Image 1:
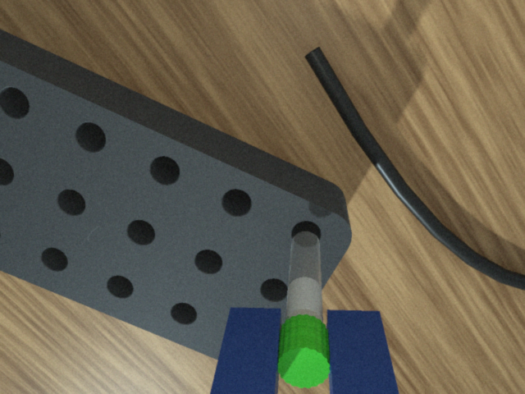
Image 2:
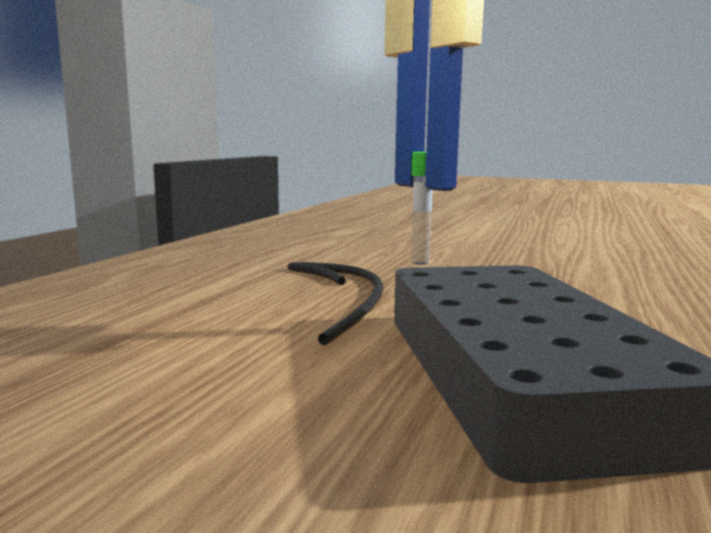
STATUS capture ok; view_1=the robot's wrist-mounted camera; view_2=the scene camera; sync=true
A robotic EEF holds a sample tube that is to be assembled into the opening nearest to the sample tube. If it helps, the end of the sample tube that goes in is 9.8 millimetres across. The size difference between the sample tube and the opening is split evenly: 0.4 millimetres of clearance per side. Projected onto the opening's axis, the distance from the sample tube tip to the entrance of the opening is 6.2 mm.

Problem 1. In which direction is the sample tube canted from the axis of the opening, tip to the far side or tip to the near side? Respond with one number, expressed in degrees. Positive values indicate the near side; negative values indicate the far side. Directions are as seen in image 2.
0
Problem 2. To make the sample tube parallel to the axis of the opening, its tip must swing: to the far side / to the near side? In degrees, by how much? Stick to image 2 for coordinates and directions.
0 degrees
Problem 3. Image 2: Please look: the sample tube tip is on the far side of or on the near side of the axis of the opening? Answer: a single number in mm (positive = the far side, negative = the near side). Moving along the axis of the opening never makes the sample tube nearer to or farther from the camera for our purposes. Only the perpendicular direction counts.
-0.2
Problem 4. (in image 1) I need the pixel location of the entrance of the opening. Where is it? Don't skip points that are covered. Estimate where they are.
[306, 234]
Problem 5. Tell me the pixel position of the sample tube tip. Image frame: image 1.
[305, 242]
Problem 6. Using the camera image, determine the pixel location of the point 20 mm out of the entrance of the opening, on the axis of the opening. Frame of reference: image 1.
[306, 263]
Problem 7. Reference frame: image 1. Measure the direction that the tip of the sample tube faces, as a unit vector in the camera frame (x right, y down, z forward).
[0.10, -0.40, 0.91]
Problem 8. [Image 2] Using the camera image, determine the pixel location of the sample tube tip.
[420, 263]
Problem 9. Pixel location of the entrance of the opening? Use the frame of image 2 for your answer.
[419, 274]
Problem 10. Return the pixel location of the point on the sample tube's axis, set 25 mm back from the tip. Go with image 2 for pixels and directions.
[421, 217]
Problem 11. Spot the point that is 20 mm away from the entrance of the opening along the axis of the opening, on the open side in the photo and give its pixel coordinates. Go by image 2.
[420, 238]
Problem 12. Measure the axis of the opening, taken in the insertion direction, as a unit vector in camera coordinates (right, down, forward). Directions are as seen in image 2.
[-0.01, 0.97, 0.22]
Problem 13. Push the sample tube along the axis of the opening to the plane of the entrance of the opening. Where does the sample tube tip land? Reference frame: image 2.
[419, 274]
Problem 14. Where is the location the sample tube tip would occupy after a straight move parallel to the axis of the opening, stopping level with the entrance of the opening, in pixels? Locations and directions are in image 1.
[305, 234]
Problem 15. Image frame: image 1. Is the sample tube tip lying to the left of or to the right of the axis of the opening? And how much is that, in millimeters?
Left, 0.3 mm
